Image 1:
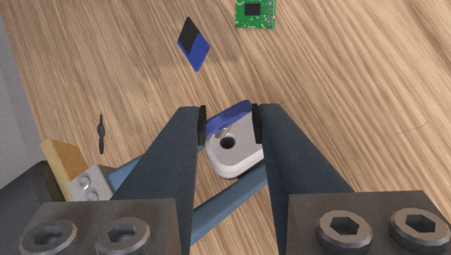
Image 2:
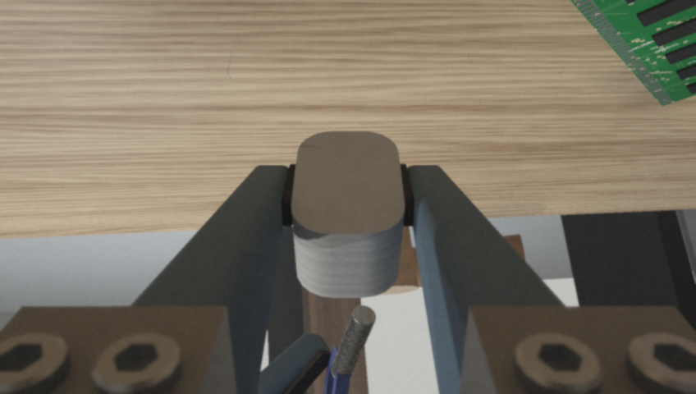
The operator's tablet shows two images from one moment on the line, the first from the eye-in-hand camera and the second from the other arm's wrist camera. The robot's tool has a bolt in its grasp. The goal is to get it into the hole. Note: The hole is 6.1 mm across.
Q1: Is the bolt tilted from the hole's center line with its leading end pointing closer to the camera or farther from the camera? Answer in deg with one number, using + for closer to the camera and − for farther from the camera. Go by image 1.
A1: -11
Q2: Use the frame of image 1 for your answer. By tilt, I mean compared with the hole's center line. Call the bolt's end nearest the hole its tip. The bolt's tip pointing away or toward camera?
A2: away
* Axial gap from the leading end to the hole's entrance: 11.2 mm
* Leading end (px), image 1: (218, 132)
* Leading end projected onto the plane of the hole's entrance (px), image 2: (365, 277)
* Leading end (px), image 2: (364, 314)
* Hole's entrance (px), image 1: (227, 141)
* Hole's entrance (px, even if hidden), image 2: (359, 266)
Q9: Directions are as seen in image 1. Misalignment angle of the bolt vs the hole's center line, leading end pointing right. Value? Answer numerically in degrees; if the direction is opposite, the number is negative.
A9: -7
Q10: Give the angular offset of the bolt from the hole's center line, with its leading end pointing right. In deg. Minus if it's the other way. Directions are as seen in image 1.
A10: -7
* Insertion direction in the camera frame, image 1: [0.02, 0.35, 0.94]
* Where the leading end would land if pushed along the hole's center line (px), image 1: (220, 142)
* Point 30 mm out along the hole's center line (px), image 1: (225, 112)
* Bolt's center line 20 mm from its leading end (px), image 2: (343, 367)
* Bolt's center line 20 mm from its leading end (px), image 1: (225, 122)
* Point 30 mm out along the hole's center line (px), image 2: (357, 357)
